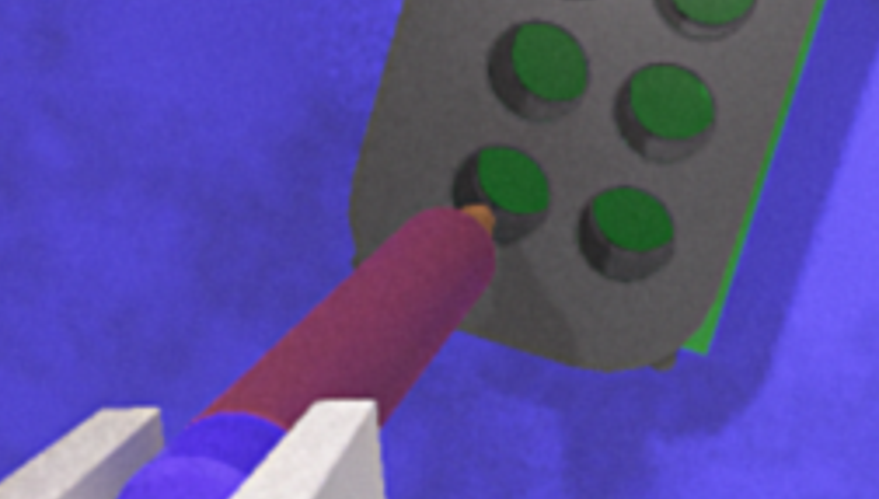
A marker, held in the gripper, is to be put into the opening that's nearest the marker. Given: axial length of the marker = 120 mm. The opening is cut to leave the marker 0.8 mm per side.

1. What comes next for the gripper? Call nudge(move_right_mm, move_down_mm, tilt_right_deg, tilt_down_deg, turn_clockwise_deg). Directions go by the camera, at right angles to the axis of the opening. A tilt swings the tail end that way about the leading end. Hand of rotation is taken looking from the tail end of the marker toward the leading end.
nudge(0.0, -0.1, 0, 0, 0)
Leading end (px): (489, 207)
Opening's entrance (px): (499, 196)
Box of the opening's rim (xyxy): [451, 148, 547, 243]
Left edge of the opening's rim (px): (451, 196)
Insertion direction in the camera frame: [0.01, -0.19, 0.98]
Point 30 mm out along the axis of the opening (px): (457, 243)
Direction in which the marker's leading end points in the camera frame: [0.01, -0.19, 0.98]
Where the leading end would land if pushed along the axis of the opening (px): (499, 196)
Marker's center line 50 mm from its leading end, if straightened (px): (407, 299)
